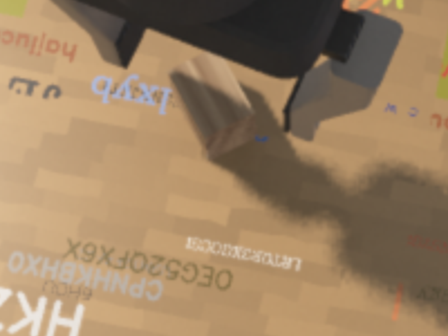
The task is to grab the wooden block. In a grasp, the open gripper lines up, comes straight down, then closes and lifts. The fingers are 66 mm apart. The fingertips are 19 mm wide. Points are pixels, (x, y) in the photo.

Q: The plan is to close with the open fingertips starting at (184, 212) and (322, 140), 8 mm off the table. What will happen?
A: The fingers miss it, and close on air.
